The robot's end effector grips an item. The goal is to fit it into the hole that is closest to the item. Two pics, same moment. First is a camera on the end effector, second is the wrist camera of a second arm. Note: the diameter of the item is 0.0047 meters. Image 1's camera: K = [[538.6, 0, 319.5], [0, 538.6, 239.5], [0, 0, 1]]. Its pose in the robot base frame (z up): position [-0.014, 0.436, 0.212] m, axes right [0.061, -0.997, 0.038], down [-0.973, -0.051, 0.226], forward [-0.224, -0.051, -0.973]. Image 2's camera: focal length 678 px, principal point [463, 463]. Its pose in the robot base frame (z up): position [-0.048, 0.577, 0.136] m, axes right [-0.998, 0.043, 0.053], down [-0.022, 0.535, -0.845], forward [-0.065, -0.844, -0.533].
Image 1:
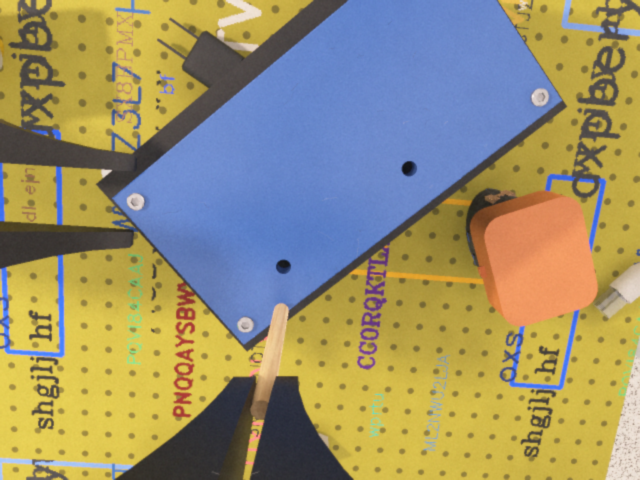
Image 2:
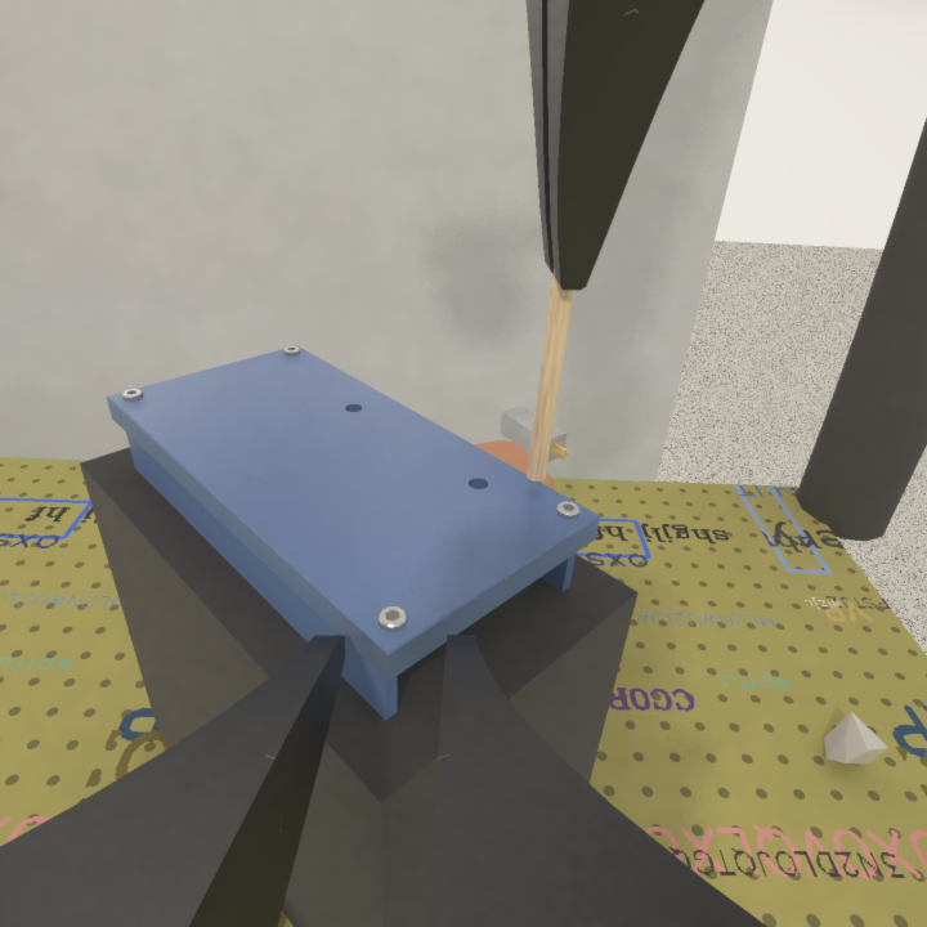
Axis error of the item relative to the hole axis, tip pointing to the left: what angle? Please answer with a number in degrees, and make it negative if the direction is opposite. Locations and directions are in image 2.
0.4

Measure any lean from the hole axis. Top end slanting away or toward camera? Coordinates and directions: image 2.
toward

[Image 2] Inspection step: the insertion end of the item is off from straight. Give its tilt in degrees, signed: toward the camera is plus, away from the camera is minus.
-2.2°

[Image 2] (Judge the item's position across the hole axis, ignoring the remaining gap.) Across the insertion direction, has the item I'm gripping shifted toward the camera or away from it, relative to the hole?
It has shifted away from the camera.

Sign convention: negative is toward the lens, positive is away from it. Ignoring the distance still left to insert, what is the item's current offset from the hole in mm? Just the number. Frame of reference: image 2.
2.2

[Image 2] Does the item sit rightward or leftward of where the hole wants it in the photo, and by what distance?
Rightward, 13.9 mm

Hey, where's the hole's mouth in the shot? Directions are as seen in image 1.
[283, 266]

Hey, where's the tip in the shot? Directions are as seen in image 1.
[281, 310]

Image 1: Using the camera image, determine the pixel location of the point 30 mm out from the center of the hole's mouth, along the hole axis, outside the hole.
[280, 297]

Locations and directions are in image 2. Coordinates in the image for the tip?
[535, 475]

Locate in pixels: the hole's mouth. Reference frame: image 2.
[478, 483]

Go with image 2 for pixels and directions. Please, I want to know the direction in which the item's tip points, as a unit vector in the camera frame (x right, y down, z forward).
[-0.06, 0.82, 0.56]

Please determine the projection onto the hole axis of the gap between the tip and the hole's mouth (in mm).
2.6

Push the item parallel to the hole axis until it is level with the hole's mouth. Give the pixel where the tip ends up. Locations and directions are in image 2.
[534, 484]

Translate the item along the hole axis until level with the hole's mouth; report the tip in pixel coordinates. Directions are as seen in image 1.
[281, 307]
